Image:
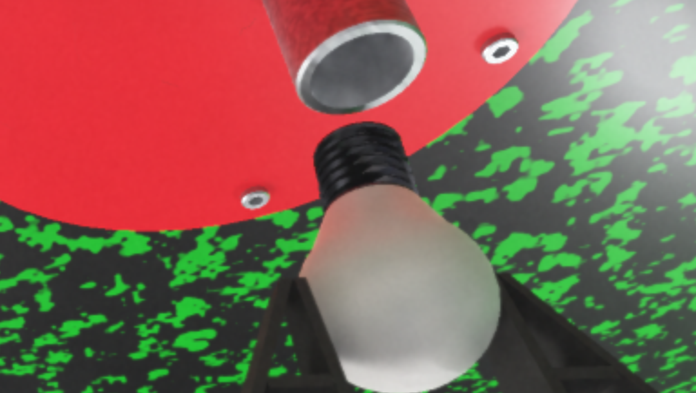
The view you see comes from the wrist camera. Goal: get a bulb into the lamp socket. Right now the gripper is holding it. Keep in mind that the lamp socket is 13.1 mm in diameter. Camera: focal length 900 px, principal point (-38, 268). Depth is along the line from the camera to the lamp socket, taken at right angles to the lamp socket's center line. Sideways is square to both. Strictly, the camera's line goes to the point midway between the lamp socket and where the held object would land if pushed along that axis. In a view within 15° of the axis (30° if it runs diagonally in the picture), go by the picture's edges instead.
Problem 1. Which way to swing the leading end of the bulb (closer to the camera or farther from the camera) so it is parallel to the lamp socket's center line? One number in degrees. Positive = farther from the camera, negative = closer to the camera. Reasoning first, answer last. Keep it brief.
Leading end at (356, 149)
30 mm back along its center line: (400, 329)
If it were straight, that would be at (431, 332)
The difference has a component of 10.7 px closer to the camera
At about 3.83 px/mm, that's 10.7 / 3.83 = 2.8 mm
Its rear end leans asin(2.8 / 30) = 5° that way, so its leading end points farther from the camera
Final answer: -5
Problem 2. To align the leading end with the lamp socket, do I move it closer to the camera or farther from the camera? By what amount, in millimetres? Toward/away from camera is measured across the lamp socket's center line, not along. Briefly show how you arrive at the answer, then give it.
Leading end at (356, 149), lamp socket at (361, 72)
Gap along the axis ≈ 2.9 mm
Pushed straight in, it lands at (350, 134)
Its miss has a component of 53.1 px farther from the camera
Scale that way ≈ 4.68 px/mm
Offset = 53.1 / 4.68 = 11.3 mm
Final answer: closer, 11.3 mm
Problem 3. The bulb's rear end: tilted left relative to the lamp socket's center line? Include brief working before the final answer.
Leading end at (356, 149)
30 mm back along its center line: (400, 329)
If it were straight, that would be at (431, 332)
The difference has a component of 27.2 px left
At about 9.1 px/mm, that's 27.2 / 9.1 = 3.0 mm
Its rear end leans asin(3.0 / 30) = 6° that way, so its leading end points right
Final answer: yes
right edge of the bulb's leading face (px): (400, 135)
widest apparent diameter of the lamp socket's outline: 110 px
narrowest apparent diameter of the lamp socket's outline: 65 px
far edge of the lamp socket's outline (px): (373, 101)
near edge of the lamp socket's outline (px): (348, 40)
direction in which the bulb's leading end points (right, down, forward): [0.09, -0.80, 0.60]
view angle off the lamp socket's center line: 49°
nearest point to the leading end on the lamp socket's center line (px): (368, 87)
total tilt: 8°
